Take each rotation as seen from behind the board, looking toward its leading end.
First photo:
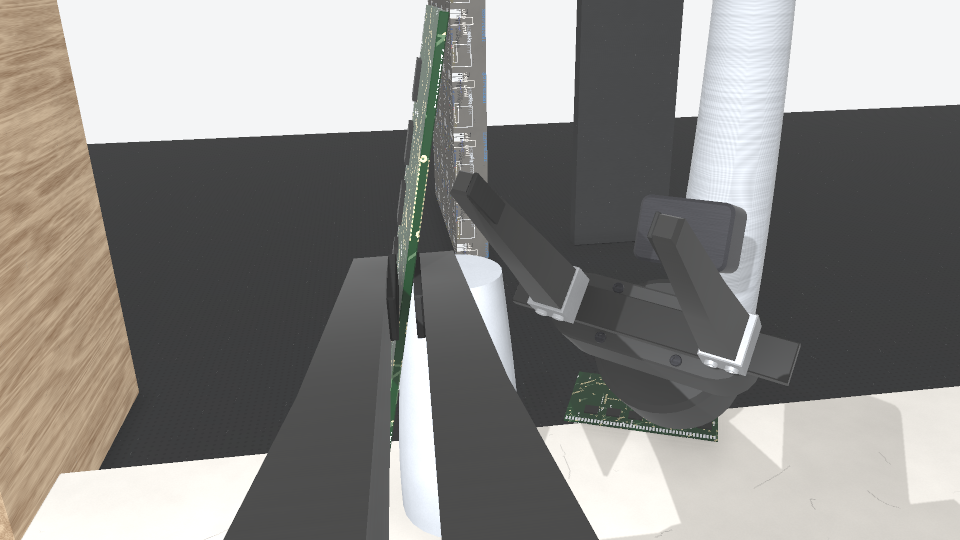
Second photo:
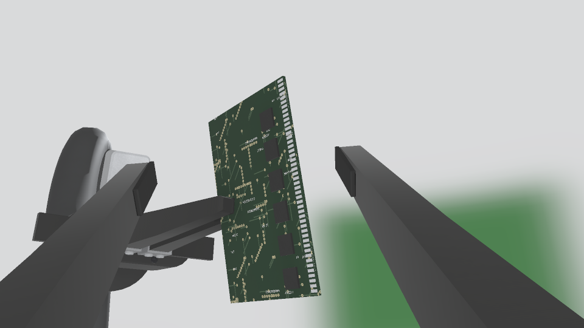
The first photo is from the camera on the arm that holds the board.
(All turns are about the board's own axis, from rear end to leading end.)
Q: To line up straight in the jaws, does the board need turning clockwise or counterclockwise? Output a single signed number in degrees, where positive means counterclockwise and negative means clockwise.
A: 12
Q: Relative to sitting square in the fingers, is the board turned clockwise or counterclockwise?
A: Clockwise
